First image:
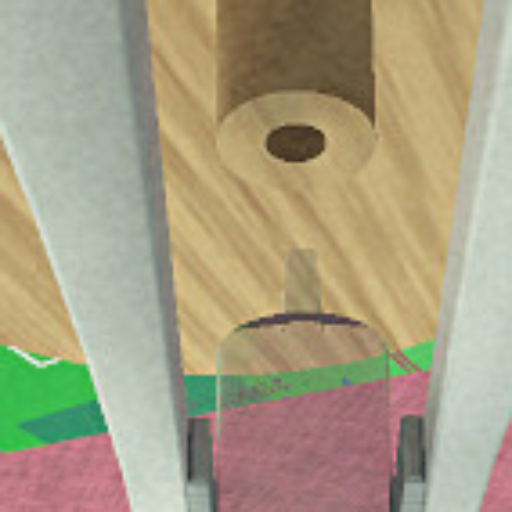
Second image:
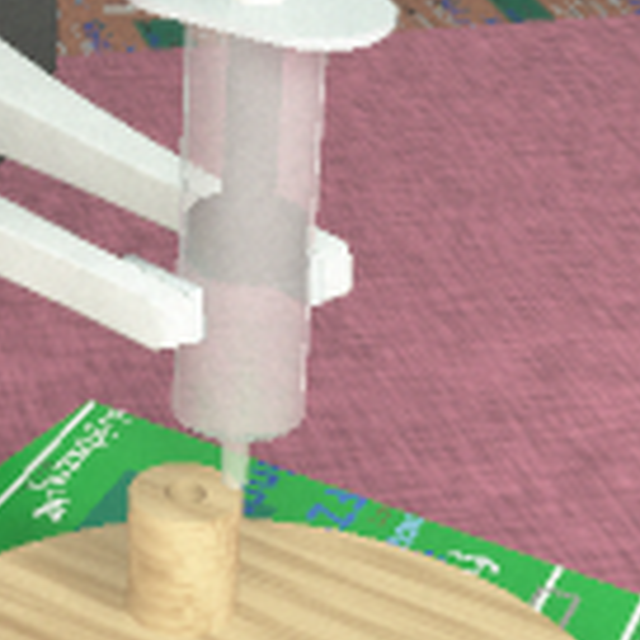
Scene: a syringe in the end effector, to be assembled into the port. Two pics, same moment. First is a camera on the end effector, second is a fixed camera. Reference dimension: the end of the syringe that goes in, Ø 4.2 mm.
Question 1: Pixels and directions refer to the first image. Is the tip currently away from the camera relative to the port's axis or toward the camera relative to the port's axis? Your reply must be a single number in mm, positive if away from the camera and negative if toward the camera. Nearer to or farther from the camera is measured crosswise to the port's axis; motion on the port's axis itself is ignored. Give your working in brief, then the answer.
The first image: tip at (301, 256), port at (295, 143)
The second image: tip at (233, 482), port at (185, 492)
Let g be the gap along the axis, d the offset away from the first image's camera, and s the offset to the right in the first image
s ≈ 0.4 mm
In the first image it looks 11.2 mm out along the axis: 0.81 g + 0.59 d = 11.2
In the second image it looks 1.7 mm out along the axis: 0.85 g - 0.41 d + 0.33 s = 1.7
Solving: g = 6.6 mm, d = 9.9 mm
Answer: 9.9

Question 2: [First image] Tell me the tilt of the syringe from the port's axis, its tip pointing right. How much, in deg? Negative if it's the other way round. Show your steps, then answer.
Tip at (301, 256)
20 mm back along its center line: (303, 430)
If it were straight, that would be at (303, 430)
The difference has a component of 0.0 px left
At about 9.99 px/mm, that's 0.0 / 9.99 = 0.0 mm
Its tail end leans asin(0.0 / 20) = 0° that way
Answer: 0

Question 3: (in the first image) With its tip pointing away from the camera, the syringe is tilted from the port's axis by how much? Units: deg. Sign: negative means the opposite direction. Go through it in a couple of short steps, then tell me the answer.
Tip at (301, 256)
20 mm back along its center line: (303, 430)
If it were straight, that would be at (303, 430)
The difference has a component of 0.0 px toward the camera
At about 4.5 px/mm, that's 0.0 / 4.5 = 0.0 mm
Its tail end leans asin(0.0 / 20) = 0° that way
Answer: 0

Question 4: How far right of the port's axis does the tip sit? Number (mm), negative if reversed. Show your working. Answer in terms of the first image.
Tip at (301, 256), port at (295, 143)
Gap along the axis ≈ 6.7 mm
Pushed straight in, it lands at (300, 202)
Its miss has a component of 4.3 px right
Scale that way ≈ 9.76 px/mm
Offset = 4.3 / 9.76 = 0.4 mm
Answer: 0.4

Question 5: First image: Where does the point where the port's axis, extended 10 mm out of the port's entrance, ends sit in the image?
(296, 230)

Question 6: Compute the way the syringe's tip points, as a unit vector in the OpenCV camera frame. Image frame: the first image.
[-0.01, -0.95, 0.31]

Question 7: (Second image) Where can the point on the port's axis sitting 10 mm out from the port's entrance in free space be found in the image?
(188, 430)

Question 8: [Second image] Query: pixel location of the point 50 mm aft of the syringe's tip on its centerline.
(250, 148)

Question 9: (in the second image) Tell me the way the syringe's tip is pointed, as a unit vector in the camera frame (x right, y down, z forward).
[0.01, 0.89, 0.45]

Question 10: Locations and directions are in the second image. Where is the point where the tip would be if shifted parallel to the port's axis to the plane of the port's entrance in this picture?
(231, 523)

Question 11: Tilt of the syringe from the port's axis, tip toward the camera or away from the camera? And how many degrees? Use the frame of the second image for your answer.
0 deg

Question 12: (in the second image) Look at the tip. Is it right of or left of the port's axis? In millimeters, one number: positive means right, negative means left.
6.5

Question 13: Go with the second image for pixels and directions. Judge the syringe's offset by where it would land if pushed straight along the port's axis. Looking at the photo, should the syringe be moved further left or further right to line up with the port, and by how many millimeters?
Further left, 6.5 mm
